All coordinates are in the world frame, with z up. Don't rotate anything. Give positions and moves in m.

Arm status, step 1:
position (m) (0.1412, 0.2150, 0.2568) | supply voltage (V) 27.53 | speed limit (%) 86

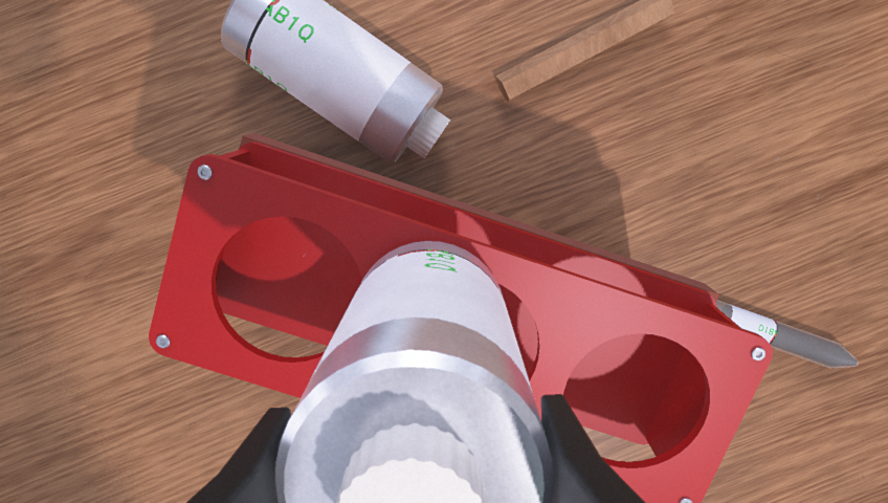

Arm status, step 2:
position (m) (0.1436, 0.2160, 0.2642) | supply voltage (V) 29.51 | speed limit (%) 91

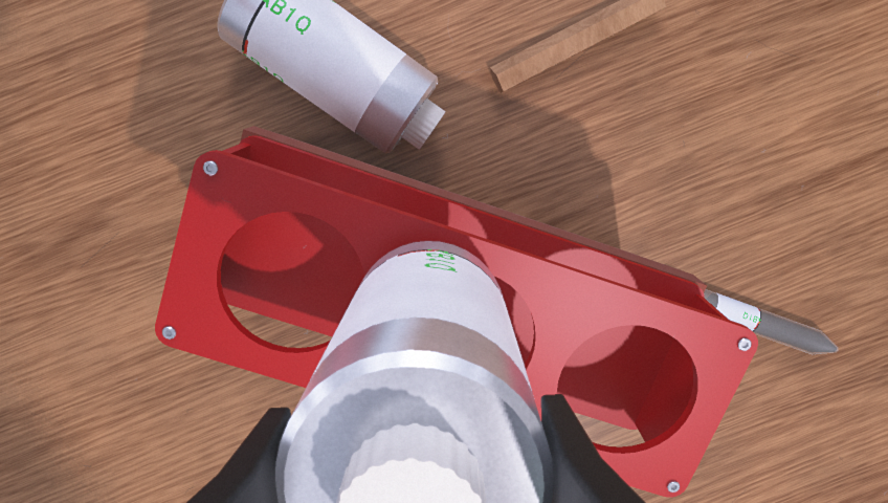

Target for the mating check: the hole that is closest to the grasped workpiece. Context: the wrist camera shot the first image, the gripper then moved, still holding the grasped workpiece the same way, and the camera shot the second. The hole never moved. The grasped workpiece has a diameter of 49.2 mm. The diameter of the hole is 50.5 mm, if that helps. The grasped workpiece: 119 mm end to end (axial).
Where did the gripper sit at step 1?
(0.1412, 0.2150, 0.2568)

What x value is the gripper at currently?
0.1436

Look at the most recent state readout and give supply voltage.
29.51 V
